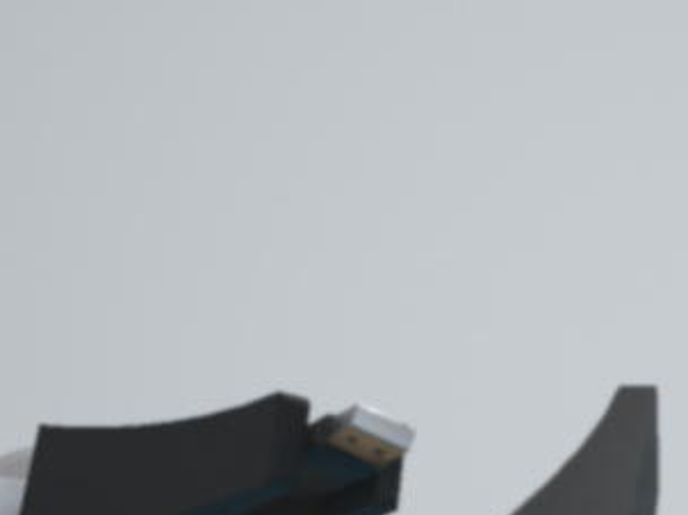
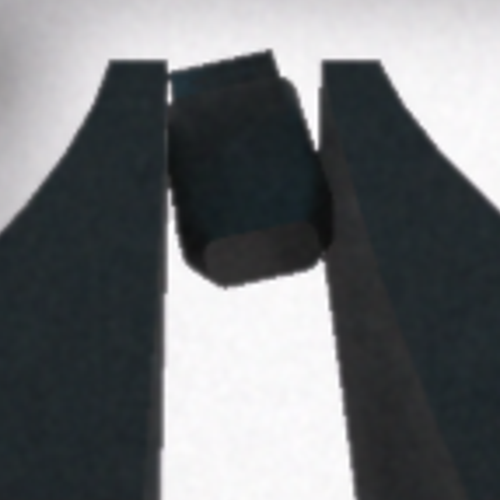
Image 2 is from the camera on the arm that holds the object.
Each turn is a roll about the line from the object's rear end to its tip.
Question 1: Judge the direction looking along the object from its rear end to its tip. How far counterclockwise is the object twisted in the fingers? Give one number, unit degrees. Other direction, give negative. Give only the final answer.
12.1

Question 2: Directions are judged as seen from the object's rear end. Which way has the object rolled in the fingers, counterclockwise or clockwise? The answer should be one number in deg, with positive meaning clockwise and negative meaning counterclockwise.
-12.1

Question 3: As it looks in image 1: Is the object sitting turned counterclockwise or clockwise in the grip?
Clockwise
